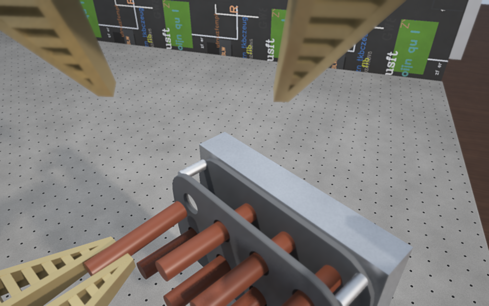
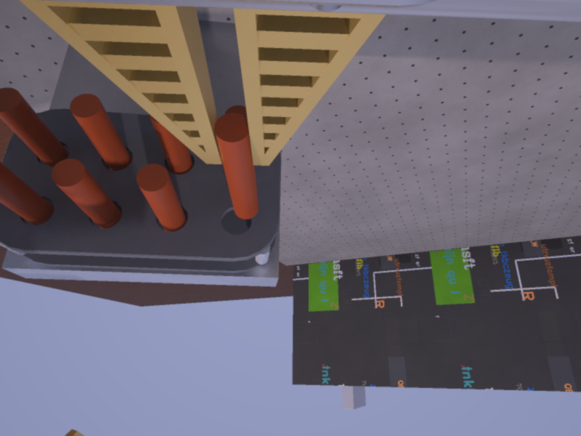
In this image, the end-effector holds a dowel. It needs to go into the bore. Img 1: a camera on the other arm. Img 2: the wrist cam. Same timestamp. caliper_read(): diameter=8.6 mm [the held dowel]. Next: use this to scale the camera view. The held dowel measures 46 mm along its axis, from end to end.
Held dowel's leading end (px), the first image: (181,209)
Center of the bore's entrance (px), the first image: (190,203)
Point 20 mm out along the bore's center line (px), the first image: (152,226)
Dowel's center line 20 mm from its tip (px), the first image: (144,234)
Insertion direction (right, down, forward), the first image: [0.73, -0.40, 0.55]
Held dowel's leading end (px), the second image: (246,207)
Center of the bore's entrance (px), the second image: (236,220)
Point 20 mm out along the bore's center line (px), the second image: (234,196)
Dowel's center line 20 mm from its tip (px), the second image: (241,179)
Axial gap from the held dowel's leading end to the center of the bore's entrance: 3.2 mm
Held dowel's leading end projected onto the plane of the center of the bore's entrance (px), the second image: (246,211)
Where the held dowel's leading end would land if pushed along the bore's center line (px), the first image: (187,205)

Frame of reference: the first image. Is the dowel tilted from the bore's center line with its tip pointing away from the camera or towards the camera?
Away

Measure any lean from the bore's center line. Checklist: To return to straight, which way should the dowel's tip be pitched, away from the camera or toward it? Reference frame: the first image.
The tip should be pitched 2° toward the camera.

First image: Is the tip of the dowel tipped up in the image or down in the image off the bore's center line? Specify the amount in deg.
4 degrees up

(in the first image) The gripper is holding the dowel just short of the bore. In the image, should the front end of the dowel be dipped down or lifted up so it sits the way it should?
down

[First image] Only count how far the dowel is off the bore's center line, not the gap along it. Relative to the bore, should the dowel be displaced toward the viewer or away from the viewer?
Toward the viewer

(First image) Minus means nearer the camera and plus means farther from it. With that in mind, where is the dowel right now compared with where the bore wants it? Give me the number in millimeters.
+4.8 mm

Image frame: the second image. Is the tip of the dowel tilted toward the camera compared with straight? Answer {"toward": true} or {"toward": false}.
{"toward": true}

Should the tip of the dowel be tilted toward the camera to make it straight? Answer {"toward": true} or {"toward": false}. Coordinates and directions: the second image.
{"toward": false}
